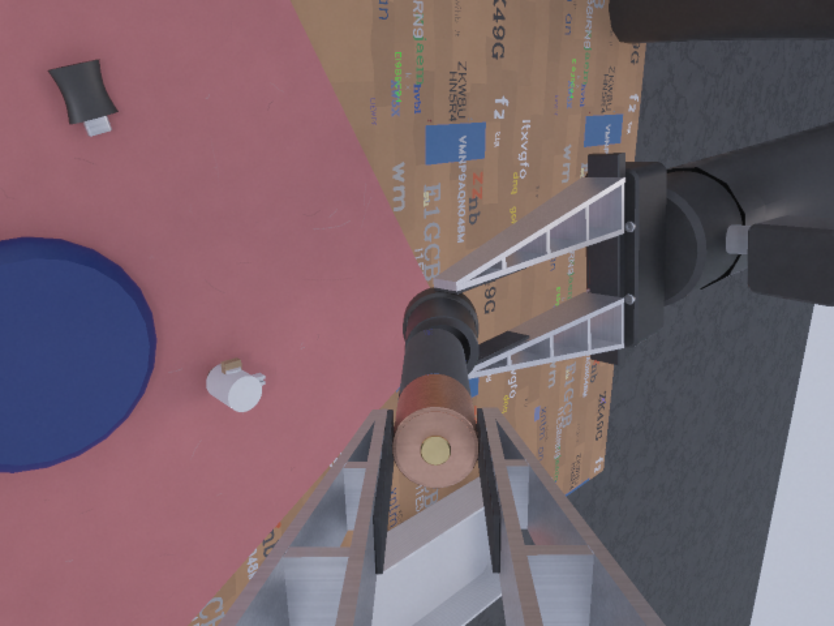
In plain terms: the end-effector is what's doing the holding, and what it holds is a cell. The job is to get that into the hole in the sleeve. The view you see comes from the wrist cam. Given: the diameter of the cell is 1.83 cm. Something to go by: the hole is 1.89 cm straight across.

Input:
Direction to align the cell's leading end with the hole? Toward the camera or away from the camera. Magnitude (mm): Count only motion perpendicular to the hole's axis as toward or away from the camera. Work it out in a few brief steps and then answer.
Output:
Tip at x=434, y=357, hole at x=441, y=351
Gap along the axis ≈ 16.5 mm
Pushed straight in, it lands at x=434, y=337
Its miss has a component of 14.0 px toward the camera
Scale that way ≈ 2.84 px/mm
Offset = 14.0 / 2.84 = 4.9 mm
Answer: 4.9 mm away
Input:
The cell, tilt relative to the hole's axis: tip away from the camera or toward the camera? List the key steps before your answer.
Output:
Tip at x=434, y=357
50 mm back along its center line: x=435, y=421
If it were straight, that would be at x=435, y=439
The difference has a component of 17.8 px toward the camera
At about 3.87 px/mm, that's 17.8 / 3.87 = 4.6 mm
Its back end leans asin(4.6 / 50) = 5° that way, so its tip points away from the camera
Answer: away
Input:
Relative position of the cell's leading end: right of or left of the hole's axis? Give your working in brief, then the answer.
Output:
Tip at x=434, y=357, hole at x=441, y=351
Gap along the axis ≈ 16.5 mm
Pushed straight in, it lands at x=434, y=337
Its miss has a component of 7.4 px left
Scale that way ≈ 3.04 px/mm
Offset = 7.4 / 3.04 = 2.4 mm
Answer: left
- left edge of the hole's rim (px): x=413, y=352
